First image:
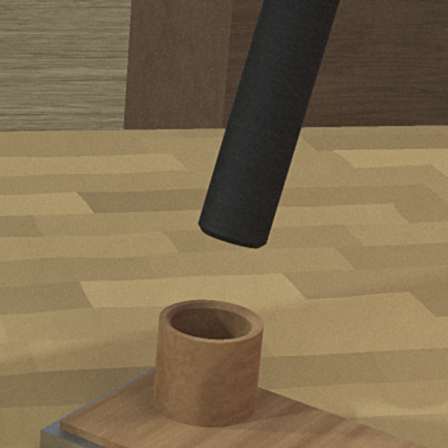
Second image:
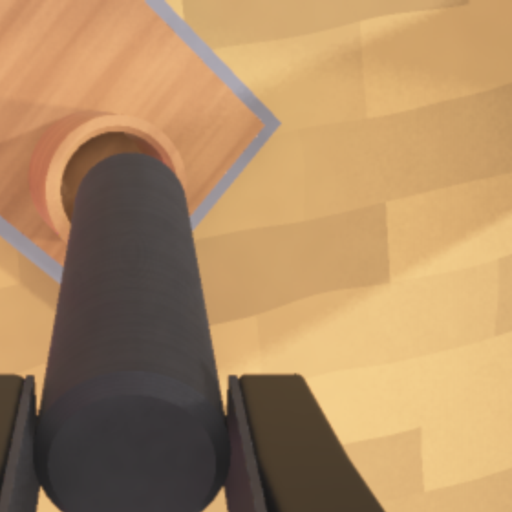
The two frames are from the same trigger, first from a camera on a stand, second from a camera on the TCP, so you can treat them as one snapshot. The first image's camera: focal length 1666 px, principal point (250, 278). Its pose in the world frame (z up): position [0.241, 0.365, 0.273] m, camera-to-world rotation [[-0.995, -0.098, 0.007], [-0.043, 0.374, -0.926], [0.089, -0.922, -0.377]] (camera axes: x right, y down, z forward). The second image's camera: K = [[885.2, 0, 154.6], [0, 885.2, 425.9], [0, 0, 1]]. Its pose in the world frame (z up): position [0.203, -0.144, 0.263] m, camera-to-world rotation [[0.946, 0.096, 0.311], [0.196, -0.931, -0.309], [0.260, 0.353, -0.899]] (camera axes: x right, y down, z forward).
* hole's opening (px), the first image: (211, 320)
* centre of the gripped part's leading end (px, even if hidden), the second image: (130, 206)
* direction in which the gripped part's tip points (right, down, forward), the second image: [-0.02, -0.52, 0.85]
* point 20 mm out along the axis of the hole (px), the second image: (137, 201)
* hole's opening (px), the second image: (117, 191)
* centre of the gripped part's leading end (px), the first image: (230, 239)
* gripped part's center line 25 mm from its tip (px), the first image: (251, 168)
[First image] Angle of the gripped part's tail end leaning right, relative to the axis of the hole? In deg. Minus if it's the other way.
+11
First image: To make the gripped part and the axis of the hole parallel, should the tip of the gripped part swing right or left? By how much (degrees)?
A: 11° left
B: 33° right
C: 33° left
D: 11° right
D
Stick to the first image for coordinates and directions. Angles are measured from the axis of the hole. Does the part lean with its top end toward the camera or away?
away
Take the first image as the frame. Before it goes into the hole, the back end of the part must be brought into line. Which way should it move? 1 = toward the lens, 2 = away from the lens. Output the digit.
1
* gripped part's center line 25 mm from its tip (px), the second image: (131, 246)
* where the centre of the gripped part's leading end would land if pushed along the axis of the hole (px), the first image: (223, 321)
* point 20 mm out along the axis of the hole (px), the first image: (216, 266)
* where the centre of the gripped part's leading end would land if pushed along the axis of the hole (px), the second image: (102, 190)
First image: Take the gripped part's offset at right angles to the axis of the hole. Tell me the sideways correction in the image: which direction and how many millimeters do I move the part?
Left, 4 mm
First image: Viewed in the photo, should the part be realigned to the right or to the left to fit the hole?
Left
